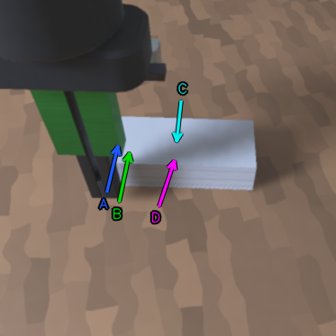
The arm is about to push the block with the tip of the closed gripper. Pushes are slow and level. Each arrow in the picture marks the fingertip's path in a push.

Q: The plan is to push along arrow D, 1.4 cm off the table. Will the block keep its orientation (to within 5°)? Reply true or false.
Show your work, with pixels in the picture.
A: The push goes from (159, 205) to (174, 161).
In the picture, it goes mostly up.
The center of mass is at (176, 152).
The push's line passes through the center of mass.
Pushing up, through the center of mass, slides it with almost no turn.
Answer: true
